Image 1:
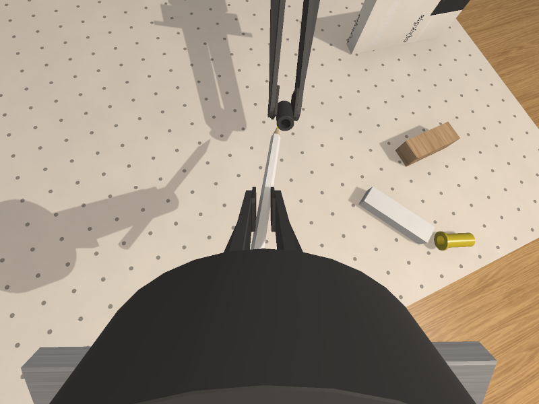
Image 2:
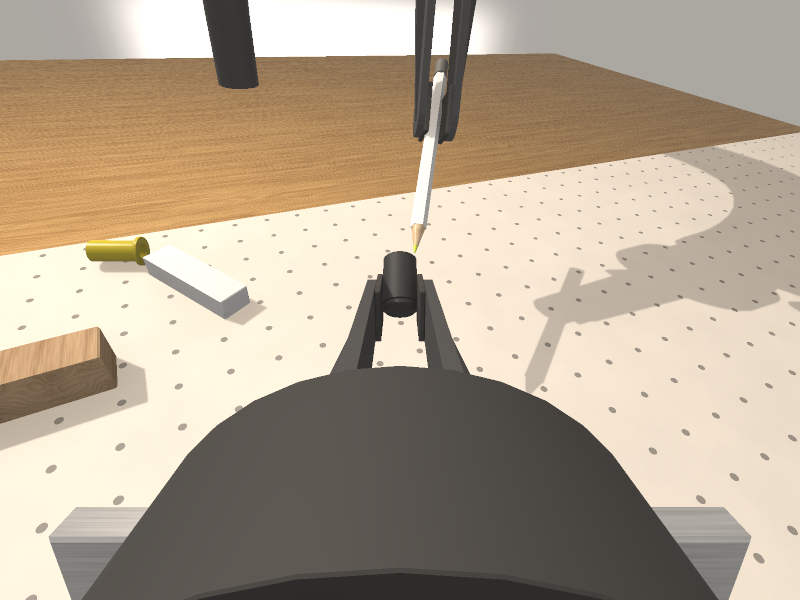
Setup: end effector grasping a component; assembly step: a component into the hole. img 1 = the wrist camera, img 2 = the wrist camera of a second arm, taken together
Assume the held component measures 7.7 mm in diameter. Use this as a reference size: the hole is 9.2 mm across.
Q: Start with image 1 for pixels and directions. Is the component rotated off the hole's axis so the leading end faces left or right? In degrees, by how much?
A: Right, 8°
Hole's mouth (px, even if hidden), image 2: (399,259)
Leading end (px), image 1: (277,126)
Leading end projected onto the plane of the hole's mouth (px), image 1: (277,123)
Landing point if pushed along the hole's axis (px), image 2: (414,260)
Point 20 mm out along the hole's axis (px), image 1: (286,138)
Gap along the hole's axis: 4.5 mm
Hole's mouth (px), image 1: (285,123)
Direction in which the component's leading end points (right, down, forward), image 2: [-0.14, 0.88, -0.46]
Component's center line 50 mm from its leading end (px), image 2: (426,172)

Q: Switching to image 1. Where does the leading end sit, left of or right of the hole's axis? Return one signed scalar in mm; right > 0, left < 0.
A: -6.8

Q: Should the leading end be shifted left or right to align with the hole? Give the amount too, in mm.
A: Right, 6.8 mm
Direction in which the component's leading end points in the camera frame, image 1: [0.12, -0.77, 0.63]
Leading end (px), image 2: (414,252)
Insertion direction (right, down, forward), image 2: [0.00, 0.90, -0.43]
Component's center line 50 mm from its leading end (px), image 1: (270,167)
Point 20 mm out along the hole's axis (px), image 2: (399,223)
